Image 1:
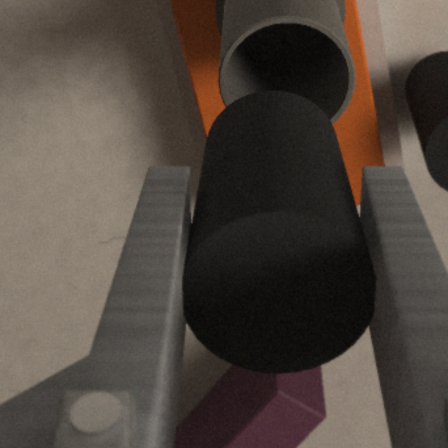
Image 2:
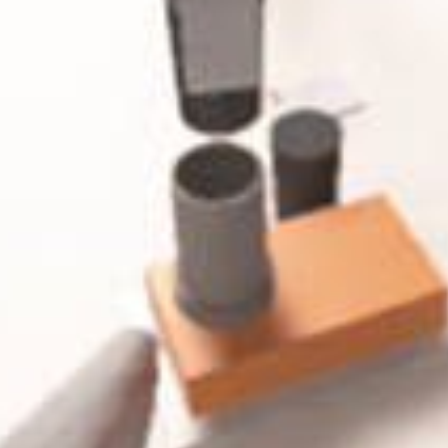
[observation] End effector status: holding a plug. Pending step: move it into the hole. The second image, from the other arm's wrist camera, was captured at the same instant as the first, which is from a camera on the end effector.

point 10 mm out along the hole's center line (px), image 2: [215, 142]
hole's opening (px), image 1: [286, 81]
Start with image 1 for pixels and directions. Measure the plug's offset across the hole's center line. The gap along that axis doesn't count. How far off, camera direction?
1.5 mm too far from the camera.
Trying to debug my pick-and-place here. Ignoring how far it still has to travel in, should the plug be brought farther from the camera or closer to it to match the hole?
Closer
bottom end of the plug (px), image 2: [220, 109]
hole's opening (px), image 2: [216, 170]
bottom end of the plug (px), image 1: [271, 150]
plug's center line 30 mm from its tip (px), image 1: [277, 260]
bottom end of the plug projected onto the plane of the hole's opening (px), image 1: [269, 89]
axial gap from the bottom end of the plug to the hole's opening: 23.9 mm
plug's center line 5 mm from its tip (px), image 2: [219, 94]
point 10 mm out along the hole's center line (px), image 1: [289, 104]
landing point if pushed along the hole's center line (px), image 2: [225, 178]
